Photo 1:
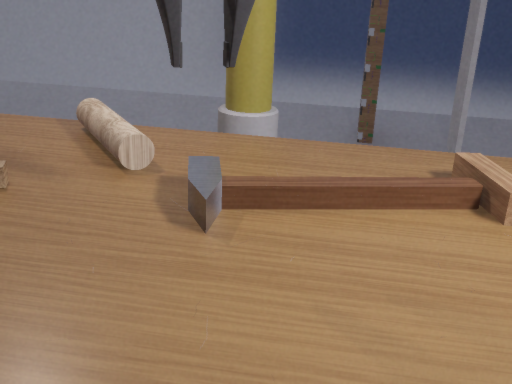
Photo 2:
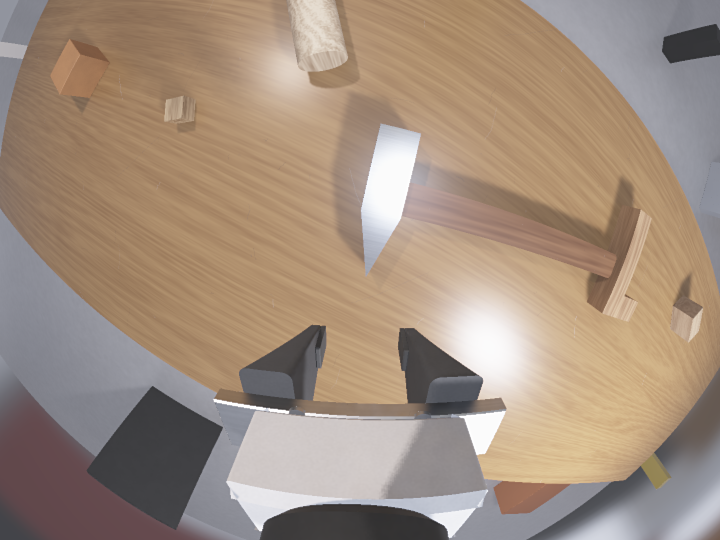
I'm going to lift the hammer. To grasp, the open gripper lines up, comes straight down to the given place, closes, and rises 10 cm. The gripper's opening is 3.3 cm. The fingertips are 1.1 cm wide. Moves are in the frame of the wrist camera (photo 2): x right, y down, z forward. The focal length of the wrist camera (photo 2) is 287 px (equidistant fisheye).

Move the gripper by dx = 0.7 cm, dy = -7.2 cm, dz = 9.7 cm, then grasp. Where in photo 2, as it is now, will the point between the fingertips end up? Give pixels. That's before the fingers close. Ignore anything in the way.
(369, 217)

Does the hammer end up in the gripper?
No
